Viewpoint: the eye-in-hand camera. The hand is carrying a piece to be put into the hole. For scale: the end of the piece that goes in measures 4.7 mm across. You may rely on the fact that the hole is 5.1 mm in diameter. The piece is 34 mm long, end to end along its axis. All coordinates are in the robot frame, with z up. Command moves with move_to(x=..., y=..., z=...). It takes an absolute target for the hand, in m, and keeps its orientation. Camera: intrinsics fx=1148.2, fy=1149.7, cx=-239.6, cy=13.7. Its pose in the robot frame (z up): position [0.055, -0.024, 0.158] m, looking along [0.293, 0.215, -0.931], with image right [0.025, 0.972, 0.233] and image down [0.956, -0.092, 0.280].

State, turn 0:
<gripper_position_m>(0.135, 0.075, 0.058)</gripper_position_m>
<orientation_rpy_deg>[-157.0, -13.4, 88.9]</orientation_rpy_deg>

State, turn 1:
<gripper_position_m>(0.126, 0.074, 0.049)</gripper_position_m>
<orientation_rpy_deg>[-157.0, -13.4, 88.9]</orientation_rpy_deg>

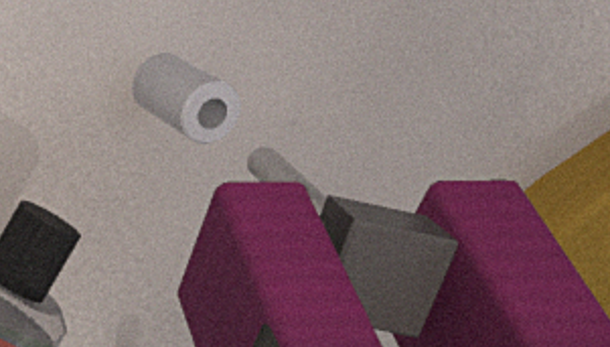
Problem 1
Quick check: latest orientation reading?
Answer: [-157.0, -13.4, 88.9]
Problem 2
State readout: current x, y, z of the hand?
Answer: (0.126, 0.074, 0.049)
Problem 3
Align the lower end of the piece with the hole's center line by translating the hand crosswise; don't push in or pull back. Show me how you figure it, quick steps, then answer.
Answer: Now at (0.126, 0.074, 0.049)
Move by (-0.003, 0.000, 0.000)
x: 0.126 - 0.003 = 0.123
y: 0.074 + 0.000 = 0.074
z: 0.049 + 0.000 = 0.049
=> move_to(x=0.123, y=0.074, z=0.049)
